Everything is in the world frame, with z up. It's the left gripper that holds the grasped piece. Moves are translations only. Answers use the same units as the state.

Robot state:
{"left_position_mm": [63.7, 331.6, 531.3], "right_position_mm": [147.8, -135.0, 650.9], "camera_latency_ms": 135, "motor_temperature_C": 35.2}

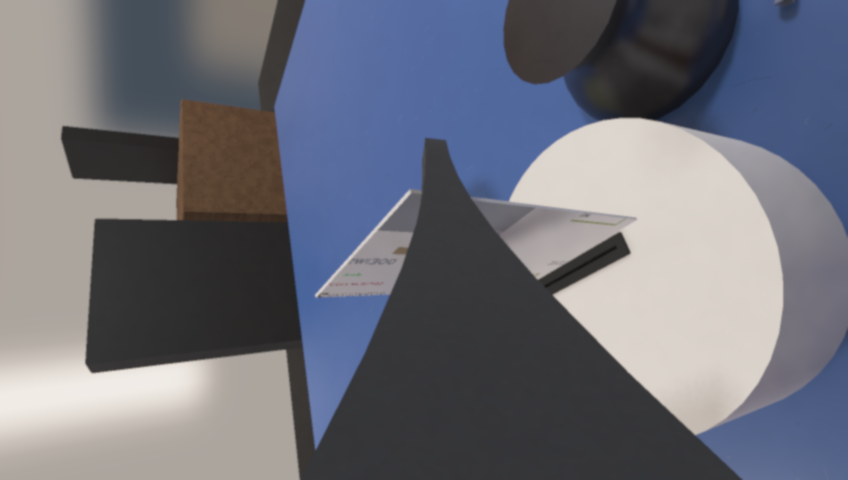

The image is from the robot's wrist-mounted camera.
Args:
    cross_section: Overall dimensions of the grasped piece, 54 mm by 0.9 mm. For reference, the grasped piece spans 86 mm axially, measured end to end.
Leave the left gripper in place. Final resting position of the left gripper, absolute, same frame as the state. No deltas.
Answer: [63.7, 331.6, 531.3]
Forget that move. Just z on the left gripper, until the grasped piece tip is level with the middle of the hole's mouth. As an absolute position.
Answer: [63.7, 331.6, 484.3]
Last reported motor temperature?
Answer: 35.2 C
